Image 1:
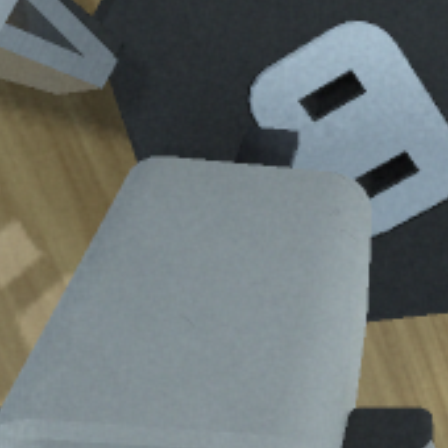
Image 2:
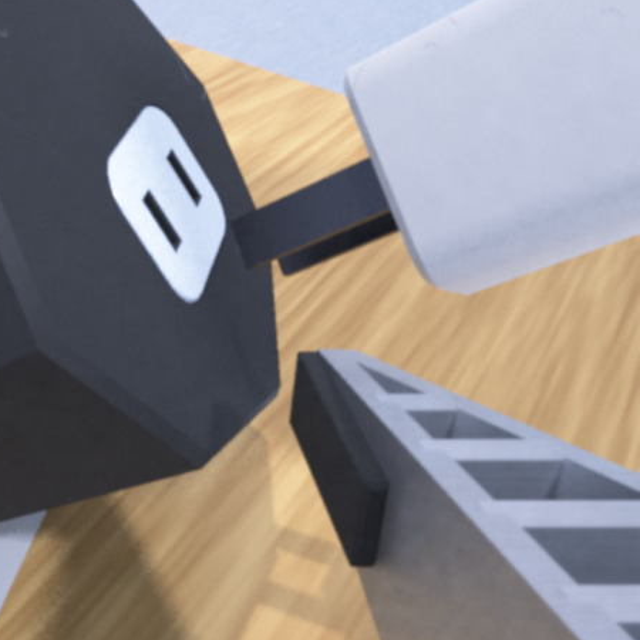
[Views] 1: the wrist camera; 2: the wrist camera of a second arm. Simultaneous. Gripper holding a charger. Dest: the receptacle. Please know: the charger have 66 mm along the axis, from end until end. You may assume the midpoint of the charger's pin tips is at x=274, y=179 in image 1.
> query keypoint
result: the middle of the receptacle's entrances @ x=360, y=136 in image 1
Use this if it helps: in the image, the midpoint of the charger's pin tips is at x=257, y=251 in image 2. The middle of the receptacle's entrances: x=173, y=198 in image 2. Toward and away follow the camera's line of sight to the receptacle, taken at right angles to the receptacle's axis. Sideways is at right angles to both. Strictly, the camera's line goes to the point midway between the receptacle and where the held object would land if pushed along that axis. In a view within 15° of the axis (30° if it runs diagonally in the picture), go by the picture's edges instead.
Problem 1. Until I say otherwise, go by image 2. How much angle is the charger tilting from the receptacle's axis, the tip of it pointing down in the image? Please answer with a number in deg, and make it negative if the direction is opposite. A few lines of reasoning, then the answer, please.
Tip at x=257, y=251
30 mm back along its center line: x=500, y=146
If it were straight, that would be at x=502, y=152
The difference has a component of 6.3 px up in the image
At about 9.14 px/mm, that's 6.3 / 9.14 = 0.7 mm
Its rear end leans asin(0.7 / 30) = 1° that way, so its tip points down in the image
Answer: 1
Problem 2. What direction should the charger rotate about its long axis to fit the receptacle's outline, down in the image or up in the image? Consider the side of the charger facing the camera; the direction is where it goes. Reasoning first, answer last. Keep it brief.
Across its tip, its midline runs from x=250, y=229 to x=266, y=274
Matched to the receptacle, that would run from x=245, y=232 to x=270, y=271
So it's rolled about 37° up in the image
Answer: down
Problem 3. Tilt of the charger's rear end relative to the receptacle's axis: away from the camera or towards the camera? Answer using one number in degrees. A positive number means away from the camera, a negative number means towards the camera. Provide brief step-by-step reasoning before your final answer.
If it were straight, the charger would be seen about 70° from end-on
It's seen about 71° from end-on
Its rear end leans 71 - 70 = 1° away from the camera, so its tip points towards the camera
Answer: 1
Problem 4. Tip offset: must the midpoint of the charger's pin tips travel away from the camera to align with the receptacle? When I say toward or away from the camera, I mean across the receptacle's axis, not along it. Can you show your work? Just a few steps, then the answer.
Image 2: tip at x=257, y=251, receptacle at x=173, y=198
Image 1: tip at x=274, y=179, receptacle at x=360, y=136
Let g be the gap along the axis, d the offset away from image 2's camera, and s the offset downward in image 2
s ≈ 10.7 mm
In image 2 it looks 6.8 mm out along the axis: 0.91 g + 0.41 d - 0.02 s = 6.8
In image 1 it looks 8.2 mm out along the axis: 0.4 g + 0.82 d + 0.42 s = 8.2
Solving: g = 7.3 mm, d = 1.0 mm
Answer: no
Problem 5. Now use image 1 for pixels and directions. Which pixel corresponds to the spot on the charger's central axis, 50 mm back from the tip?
x=200, y=421
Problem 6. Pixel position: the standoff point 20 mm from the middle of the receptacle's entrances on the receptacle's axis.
x=342, y=203
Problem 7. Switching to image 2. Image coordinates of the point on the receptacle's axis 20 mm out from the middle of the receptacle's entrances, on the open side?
x=314, y=132
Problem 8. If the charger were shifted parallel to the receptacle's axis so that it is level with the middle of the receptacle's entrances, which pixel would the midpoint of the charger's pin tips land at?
x=209, y=271
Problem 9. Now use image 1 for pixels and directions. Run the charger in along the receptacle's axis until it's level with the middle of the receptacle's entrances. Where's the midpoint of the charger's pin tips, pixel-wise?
x=283, y=156
